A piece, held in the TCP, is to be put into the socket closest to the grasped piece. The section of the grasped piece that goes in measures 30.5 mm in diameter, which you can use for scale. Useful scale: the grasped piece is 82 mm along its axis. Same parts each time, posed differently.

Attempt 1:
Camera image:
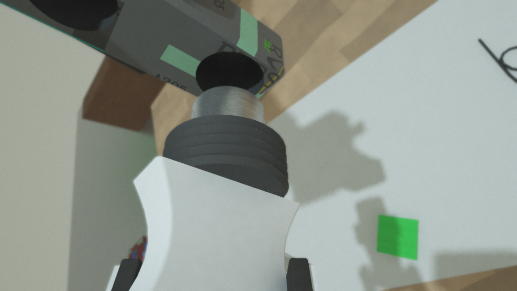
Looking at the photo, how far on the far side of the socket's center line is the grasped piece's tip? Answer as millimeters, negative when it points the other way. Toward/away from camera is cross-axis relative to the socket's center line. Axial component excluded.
2.6
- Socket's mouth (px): (230, 79)

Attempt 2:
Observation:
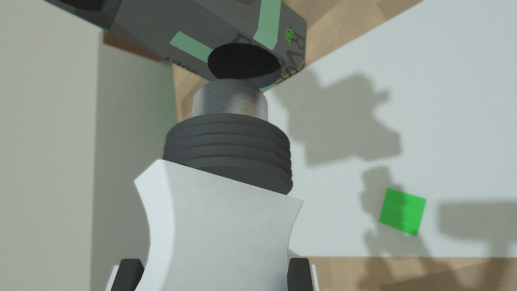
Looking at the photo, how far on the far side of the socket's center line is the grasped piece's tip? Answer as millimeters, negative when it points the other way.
5.5
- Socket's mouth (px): (244, 68)

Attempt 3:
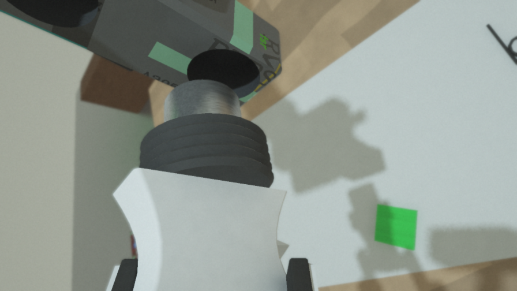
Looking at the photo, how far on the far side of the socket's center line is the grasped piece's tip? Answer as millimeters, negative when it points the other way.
4.2
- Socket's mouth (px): (223, 77)
